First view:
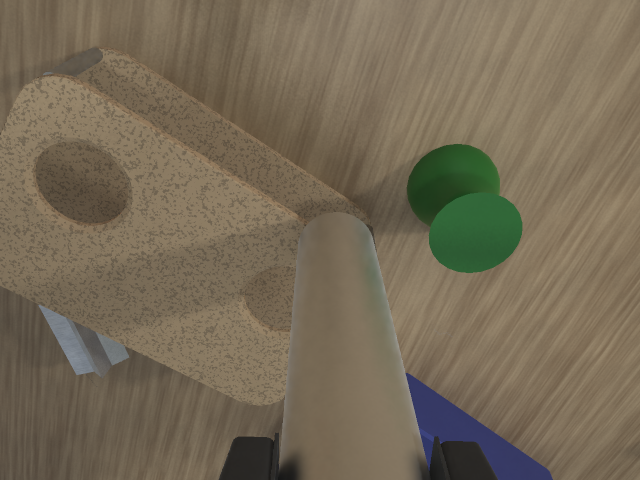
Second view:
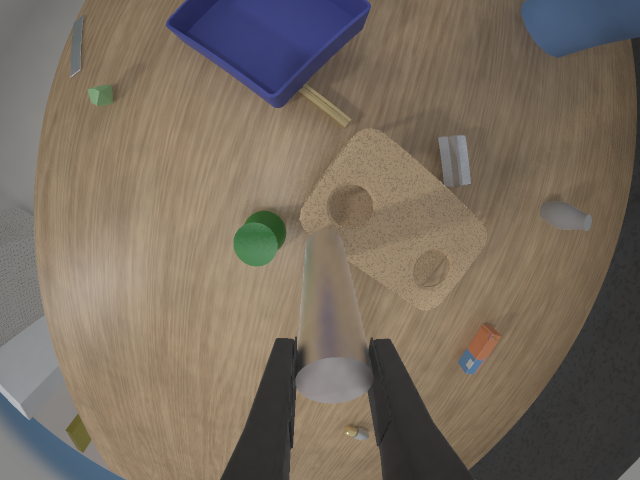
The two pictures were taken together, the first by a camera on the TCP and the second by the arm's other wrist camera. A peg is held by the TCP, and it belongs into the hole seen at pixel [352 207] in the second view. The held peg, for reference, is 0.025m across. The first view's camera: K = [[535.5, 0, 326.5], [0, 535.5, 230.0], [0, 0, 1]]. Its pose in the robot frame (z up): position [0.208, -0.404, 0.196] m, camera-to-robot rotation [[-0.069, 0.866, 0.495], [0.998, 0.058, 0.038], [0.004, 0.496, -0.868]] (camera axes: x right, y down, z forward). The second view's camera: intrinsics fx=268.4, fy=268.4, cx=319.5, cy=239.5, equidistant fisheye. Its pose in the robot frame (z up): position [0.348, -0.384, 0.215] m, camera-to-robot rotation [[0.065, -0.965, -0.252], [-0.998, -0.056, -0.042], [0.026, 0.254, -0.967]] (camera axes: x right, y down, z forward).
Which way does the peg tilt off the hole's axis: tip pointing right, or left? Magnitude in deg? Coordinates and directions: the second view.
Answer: Right, 1°
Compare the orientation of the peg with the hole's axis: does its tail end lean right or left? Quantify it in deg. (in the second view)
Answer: Left, 1°
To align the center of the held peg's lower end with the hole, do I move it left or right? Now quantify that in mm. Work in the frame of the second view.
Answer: Right, 18.0 mm
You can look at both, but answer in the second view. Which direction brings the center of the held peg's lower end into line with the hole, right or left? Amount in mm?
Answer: Right, 18.0 mm
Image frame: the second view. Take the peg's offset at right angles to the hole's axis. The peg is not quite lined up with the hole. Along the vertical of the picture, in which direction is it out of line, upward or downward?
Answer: Downward
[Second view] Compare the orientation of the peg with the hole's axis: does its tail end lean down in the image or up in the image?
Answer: Down
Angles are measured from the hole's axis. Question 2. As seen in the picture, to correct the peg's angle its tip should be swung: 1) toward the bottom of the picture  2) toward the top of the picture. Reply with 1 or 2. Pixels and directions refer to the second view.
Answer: 1
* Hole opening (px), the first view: (284, 303)
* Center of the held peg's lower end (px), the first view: (335, 247)
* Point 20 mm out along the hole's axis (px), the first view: (280, 340)
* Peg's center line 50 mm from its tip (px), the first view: (342, 331)
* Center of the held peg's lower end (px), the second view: (324, 246)
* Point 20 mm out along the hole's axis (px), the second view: (356, 211)
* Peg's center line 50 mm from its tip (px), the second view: (327, 288)
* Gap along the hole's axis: 3.6 mm
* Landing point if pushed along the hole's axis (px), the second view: (324, 245)
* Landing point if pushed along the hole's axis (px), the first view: (335, 242)
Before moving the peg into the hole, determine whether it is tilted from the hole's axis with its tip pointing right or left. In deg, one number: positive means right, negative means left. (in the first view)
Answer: 0
